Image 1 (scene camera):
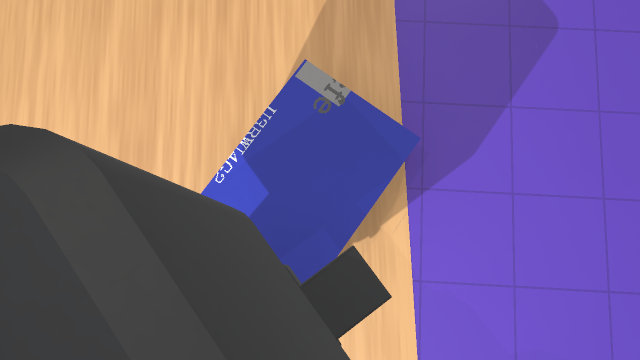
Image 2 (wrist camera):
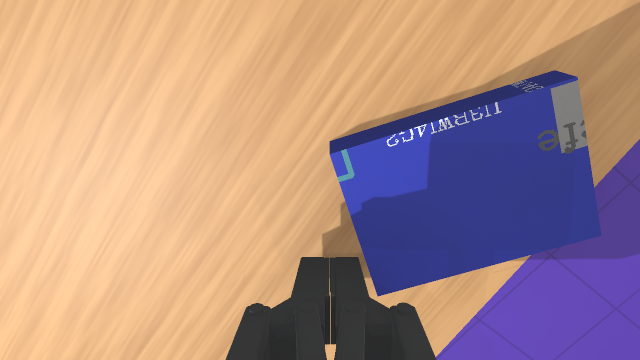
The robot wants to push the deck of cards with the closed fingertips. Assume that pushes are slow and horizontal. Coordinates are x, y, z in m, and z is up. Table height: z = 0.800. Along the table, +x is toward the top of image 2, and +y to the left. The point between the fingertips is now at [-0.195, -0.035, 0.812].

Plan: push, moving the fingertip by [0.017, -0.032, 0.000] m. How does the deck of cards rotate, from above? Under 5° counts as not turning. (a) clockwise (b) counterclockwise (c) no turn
b
